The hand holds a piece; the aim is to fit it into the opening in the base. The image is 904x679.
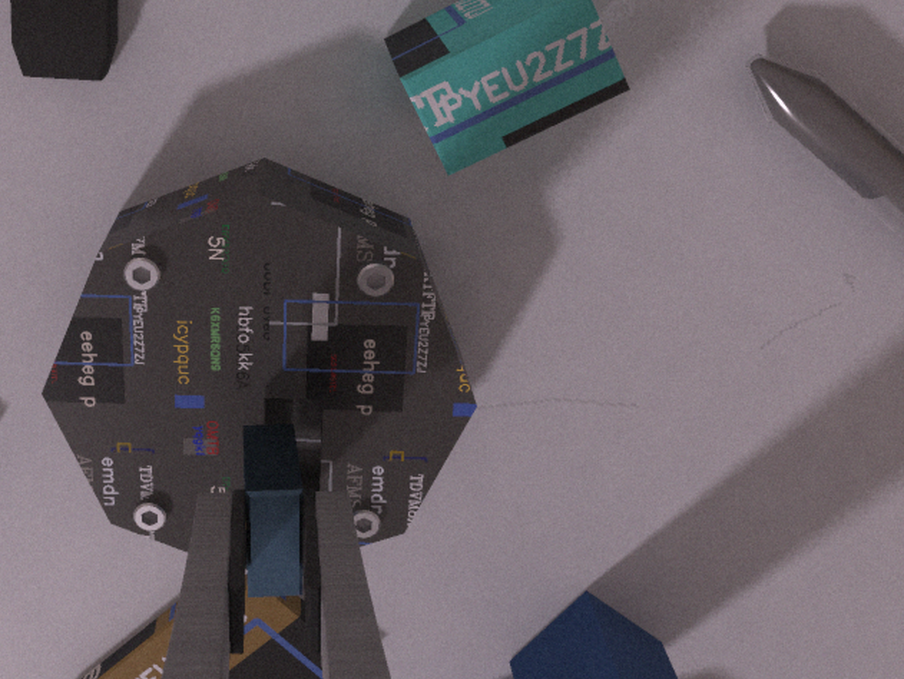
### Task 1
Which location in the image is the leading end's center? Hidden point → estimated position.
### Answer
[268, 472]
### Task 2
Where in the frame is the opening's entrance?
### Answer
[292, 450]
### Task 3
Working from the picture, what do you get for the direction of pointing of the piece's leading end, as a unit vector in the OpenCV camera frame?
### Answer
[-0.05, -0.30, 0.95]
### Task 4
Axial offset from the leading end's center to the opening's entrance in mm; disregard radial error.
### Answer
4.1 mm
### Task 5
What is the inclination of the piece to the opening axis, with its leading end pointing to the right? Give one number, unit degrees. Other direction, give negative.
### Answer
-5
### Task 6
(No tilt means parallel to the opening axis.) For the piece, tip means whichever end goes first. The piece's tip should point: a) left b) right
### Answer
b
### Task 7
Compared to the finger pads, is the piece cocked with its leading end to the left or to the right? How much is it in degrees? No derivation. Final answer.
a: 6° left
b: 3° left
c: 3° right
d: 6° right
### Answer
b
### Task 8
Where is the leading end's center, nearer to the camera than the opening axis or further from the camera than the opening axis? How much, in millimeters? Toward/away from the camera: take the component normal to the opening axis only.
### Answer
further, 2.1 mm
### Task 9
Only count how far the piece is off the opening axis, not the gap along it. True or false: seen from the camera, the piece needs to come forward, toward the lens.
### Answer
True
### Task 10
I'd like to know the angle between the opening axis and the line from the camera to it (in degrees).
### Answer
34°
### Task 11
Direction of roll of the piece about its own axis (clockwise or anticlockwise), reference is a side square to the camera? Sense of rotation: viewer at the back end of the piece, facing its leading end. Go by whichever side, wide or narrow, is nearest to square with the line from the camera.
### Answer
clockwise
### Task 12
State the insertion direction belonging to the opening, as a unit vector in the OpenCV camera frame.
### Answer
[0.04, -0.32, 0.95]
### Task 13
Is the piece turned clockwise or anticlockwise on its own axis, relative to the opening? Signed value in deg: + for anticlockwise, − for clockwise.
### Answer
1
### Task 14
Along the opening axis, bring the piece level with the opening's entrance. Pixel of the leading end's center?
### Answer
[269, 459]
